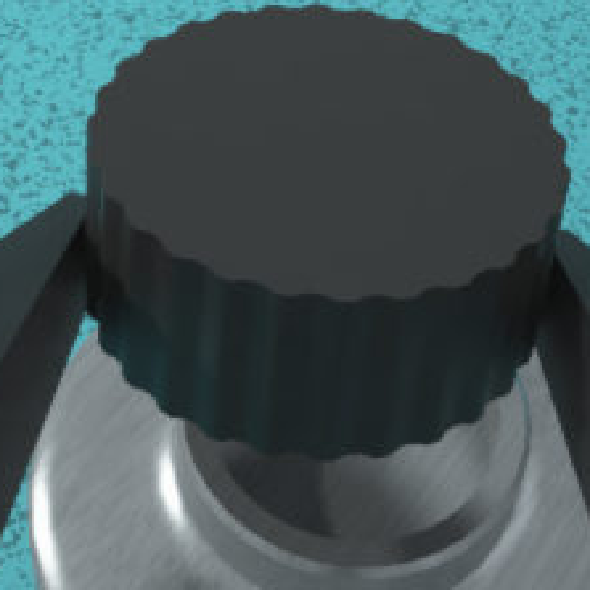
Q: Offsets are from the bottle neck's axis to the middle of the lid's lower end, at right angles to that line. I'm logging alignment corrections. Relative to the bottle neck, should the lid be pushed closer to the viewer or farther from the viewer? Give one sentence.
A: It should be pushed farther from the viewer.
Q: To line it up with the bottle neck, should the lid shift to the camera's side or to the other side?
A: the other side
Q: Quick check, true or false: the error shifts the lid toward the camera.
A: True
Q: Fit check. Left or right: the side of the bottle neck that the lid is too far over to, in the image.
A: Left
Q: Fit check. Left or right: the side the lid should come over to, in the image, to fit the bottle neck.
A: Right
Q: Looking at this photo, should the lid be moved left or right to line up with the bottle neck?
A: It should be moved right.
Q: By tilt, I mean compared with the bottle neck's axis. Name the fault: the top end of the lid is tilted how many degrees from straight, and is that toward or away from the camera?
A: 10 degrees away from the camera
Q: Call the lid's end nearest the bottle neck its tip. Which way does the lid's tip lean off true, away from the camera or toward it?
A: Toward
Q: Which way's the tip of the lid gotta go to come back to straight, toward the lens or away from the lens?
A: Away
